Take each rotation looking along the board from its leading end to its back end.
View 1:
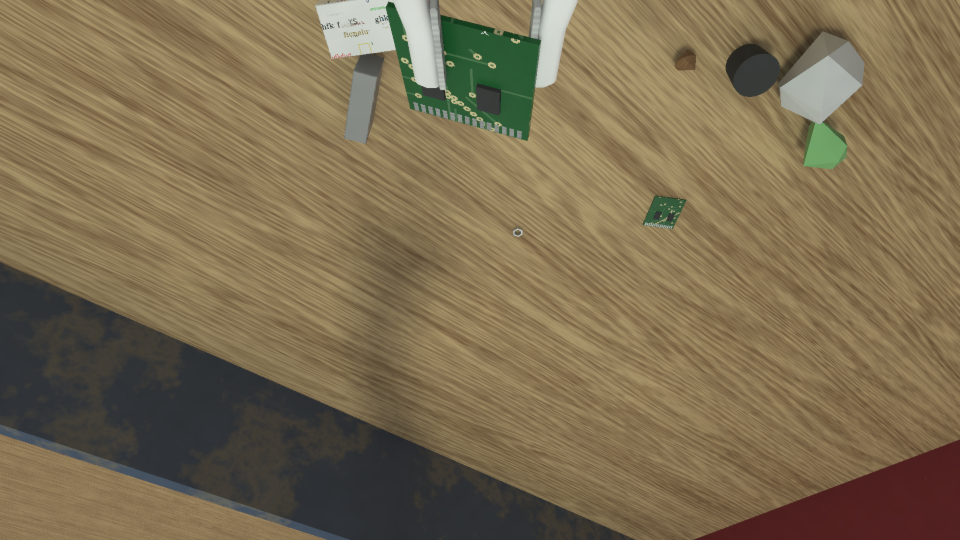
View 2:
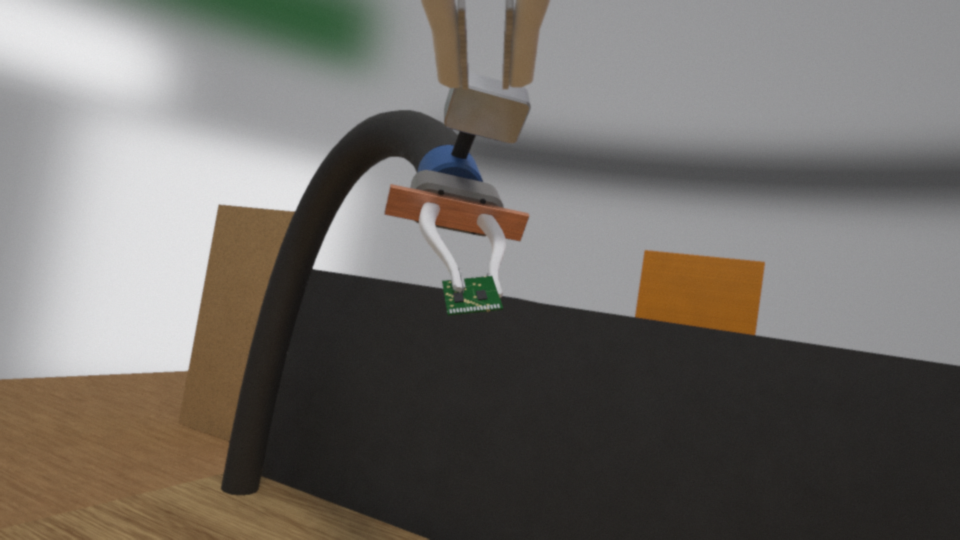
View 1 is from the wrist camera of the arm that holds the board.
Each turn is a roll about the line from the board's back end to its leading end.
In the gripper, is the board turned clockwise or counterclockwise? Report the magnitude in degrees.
counterclockwise, 18°
